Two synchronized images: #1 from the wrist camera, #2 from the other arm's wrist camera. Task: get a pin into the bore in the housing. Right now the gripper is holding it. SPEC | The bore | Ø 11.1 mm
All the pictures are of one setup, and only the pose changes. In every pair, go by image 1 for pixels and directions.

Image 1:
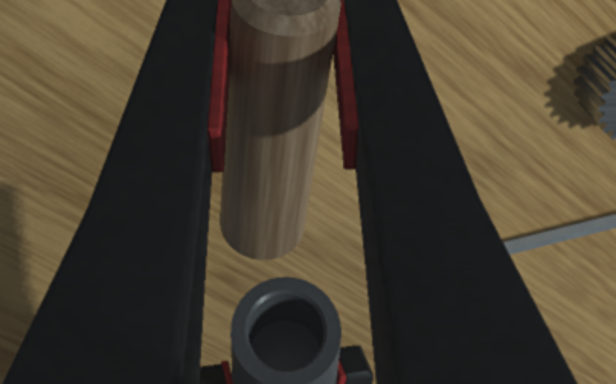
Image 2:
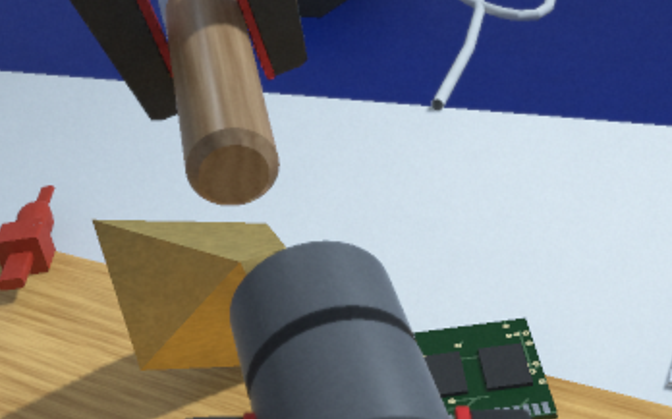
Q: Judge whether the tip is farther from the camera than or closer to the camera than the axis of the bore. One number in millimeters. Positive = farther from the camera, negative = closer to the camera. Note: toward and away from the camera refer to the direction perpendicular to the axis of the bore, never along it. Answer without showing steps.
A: 0.0
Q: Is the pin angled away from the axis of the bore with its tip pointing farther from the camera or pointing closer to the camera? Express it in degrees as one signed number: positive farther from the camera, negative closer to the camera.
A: 0
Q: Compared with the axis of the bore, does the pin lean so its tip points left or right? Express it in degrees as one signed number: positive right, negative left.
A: -3
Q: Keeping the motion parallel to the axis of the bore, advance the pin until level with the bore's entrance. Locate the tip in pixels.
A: (261, 328)
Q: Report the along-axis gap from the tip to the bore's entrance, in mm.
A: 25.0 mm

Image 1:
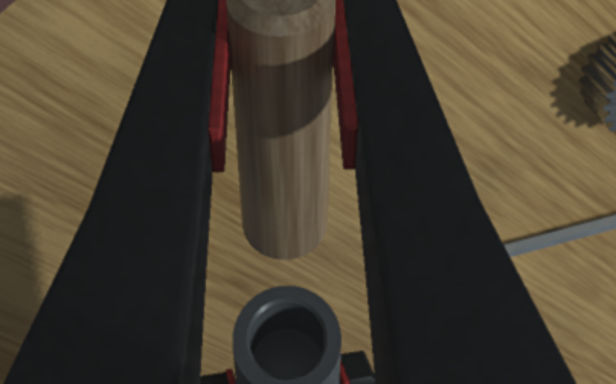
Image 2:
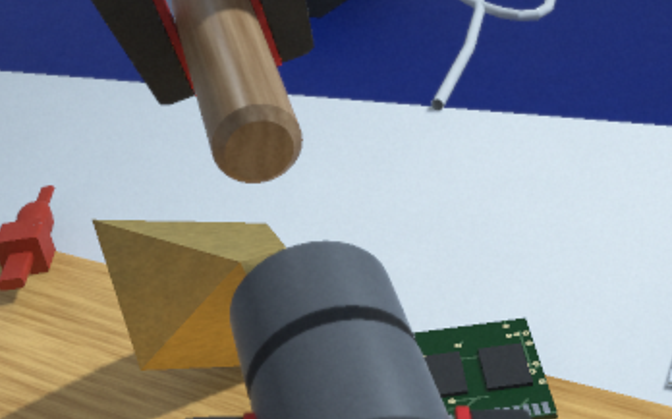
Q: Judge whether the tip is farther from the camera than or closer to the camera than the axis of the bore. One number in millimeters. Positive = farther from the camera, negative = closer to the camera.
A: 0.0
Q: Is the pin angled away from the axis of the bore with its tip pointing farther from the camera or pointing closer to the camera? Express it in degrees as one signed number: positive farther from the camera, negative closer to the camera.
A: 0
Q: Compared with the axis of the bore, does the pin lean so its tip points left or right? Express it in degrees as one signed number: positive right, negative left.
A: 0
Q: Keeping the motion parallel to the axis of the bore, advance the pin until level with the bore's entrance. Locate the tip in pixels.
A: (286, 337)
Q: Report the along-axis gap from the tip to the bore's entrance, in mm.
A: 27.5 mm

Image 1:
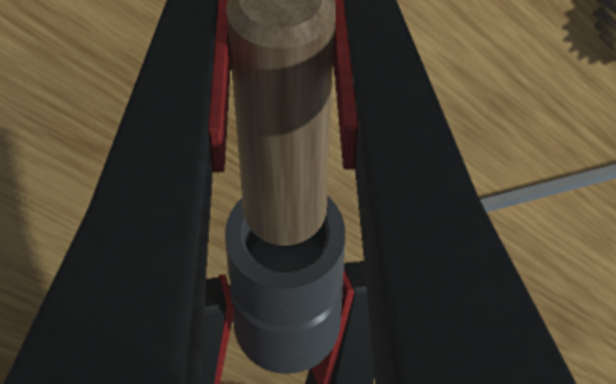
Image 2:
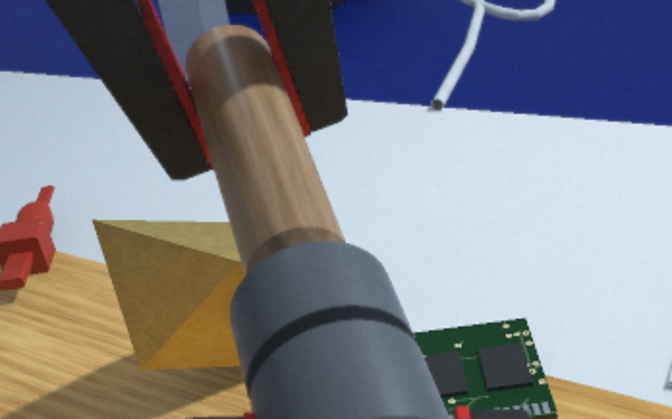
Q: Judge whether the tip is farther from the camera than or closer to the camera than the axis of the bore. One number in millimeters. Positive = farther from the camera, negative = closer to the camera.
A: -0.1
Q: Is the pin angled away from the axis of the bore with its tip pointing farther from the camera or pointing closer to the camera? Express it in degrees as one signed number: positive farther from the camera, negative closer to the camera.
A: 5
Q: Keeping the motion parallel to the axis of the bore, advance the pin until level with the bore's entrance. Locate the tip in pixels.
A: (285, 231)
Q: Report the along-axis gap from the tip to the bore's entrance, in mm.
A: 4.5 mm

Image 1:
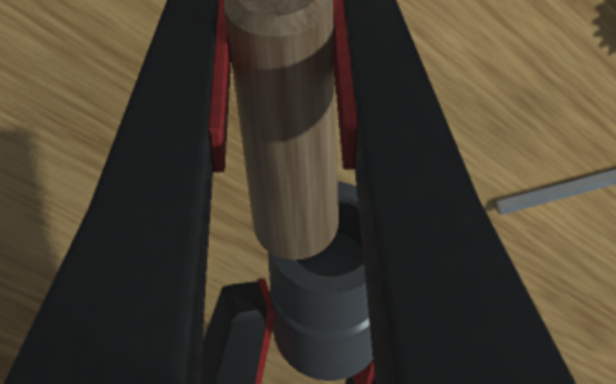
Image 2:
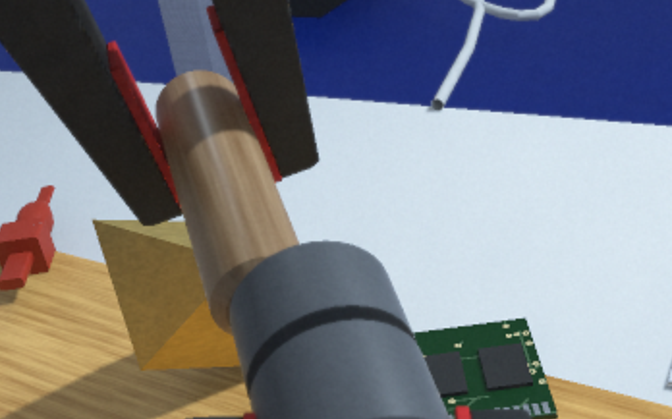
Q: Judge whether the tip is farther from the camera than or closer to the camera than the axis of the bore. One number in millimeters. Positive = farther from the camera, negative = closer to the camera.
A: -0.4
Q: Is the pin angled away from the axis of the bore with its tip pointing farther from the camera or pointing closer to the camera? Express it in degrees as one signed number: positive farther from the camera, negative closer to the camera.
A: 0
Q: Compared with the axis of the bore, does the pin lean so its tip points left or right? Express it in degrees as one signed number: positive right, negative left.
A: 2
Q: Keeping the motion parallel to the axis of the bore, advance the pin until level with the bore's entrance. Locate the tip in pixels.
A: (296, 235)
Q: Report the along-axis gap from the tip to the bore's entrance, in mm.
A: 1.9 mm

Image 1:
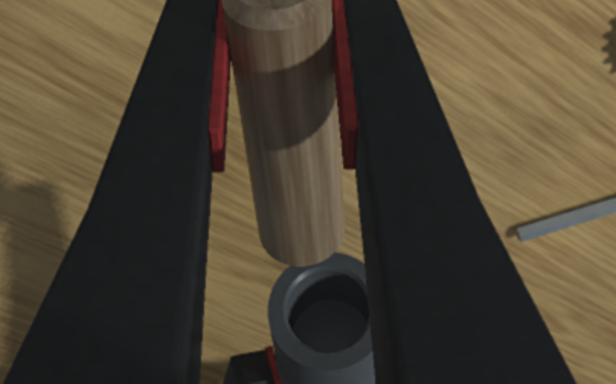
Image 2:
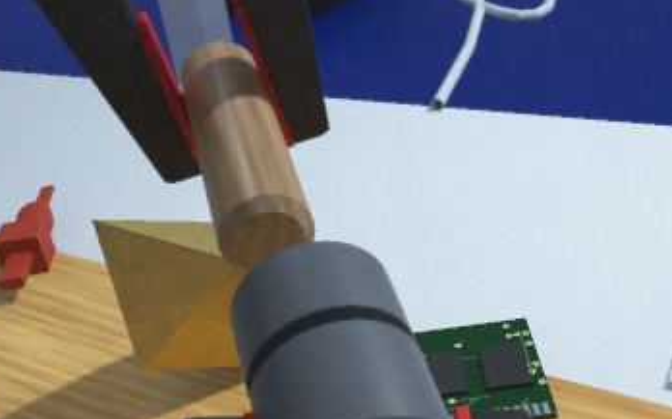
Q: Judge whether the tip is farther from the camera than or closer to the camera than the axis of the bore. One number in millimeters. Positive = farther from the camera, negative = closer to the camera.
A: 2.2
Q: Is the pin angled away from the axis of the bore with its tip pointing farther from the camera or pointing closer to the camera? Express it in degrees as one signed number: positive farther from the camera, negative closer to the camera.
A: -3
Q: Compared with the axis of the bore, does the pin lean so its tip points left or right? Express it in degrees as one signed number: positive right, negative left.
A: 0
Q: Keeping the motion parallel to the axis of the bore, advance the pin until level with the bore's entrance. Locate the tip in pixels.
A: (309, 293)
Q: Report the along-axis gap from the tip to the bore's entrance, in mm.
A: 13.9 mm
